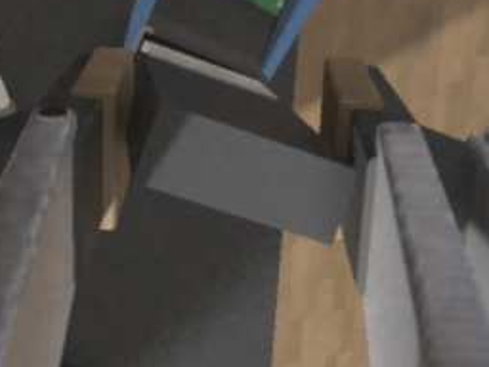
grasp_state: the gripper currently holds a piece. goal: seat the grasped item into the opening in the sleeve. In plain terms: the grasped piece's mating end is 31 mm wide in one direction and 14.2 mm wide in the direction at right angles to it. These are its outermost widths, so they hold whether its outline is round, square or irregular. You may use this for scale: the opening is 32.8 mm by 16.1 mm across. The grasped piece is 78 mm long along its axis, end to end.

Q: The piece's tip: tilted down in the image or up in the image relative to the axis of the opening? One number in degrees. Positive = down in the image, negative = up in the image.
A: -2.6

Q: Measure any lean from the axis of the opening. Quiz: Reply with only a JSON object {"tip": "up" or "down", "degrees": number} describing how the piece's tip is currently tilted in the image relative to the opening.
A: {"tip": "up", "degrees": 2.6}

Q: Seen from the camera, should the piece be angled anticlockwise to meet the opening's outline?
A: No

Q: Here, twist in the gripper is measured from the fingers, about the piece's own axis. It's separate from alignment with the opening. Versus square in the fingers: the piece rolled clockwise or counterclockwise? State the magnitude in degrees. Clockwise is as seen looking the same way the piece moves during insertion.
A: Clockwise, 18.6°

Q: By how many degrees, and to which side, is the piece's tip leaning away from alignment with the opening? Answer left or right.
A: 6.8 degrees, left

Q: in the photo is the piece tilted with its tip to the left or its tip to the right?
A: left

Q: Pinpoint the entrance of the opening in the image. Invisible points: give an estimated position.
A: (191, 84)

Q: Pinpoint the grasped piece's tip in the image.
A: (192, 86)

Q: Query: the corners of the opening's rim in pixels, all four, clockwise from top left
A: (144, 30), (262, 80), (237, 137), (120, 88)

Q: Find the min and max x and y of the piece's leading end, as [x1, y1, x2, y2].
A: [127, 41, 254, 129]

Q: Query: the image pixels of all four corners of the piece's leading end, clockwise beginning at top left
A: (146, 41), (254, 80), (236, 129), (127, 92)

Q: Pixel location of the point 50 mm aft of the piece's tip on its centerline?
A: (222, 133)

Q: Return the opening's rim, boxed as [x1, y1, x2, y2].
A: [120, 30, 262, 137]

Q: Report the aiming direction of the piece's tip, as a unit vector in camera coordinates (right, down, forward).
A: [-0.16, -0.11, 0.98]

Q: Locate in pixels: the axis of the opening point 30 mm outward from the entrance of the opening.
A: (191, 103)

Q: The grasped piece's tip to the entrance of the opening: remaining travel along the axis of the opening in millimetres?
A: Can't tell exactly from nearly end-on: roughly 0 to 17 mm. A side view would settle it.

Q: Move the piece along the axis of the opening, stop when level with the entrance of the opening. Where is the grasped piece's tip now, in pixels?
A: (192, 85)
